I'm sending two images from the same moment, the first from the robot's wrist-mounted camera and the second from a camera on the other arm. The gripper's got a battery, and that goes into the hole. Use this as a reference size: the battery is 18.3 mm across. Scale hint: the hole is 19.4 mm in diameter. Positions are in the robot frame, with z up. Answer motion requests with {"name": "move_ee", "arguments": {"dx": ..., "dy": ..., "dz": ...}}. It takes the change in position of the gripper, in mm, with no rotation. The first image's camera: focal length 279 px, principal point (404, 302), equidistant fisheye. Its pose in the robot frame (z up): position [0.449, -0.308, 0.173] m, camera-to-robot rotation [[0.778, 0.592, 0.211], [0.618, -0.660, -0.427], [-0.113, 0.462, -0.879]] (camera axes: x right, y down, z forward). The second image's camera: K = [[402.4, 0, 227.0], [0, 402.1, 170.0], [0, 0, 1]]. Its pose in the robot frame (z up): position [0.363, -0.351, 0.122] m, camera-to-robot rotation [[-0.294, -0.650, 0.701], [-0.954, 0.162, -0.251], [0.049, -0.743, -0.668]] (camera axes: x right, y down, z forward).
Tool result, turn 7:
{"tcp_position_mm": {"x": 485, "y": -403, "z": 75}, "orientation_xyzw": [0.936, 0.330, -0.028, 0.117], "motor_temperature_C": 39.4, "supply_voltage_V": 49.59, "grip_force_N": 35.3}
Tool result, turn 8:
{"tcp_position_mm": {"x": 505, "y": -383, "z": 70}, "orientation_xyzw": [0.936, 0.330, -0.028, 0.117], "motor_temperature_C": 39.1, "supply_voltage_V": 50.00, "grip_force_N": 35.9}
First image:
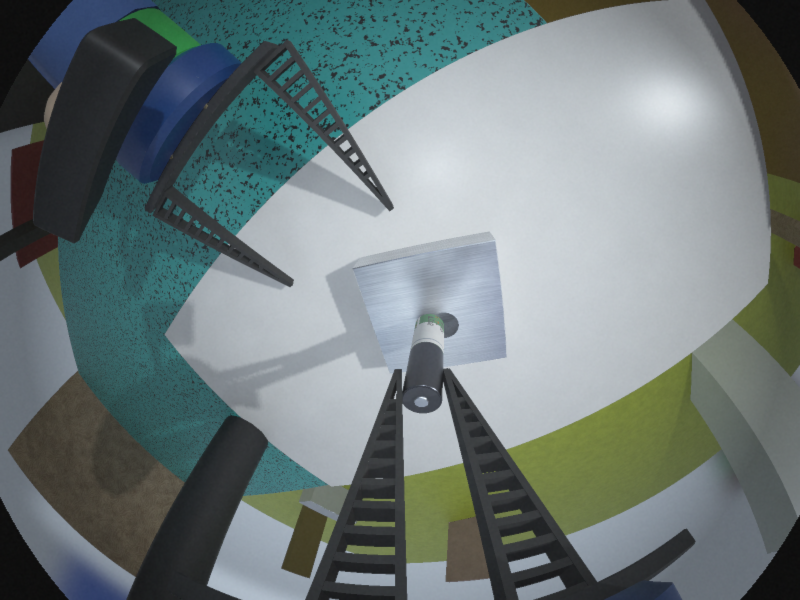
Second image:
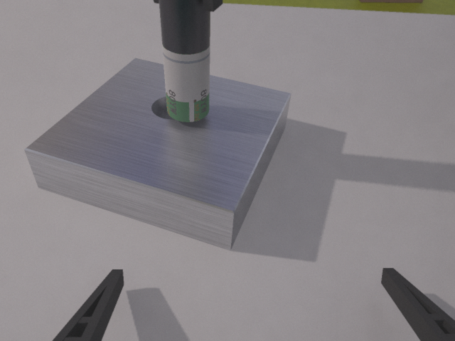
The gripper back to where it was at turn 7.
{"name": "move_ee", "arguments": {"dx": -20, "dy": -20, "dz": 5}}
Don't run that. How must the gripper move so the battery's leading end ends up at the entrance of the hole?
{"name": "move_ee", "arguments": {"dx": 7, "dy": 5, "dz": -3}}
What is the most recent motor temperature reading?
39.1 C
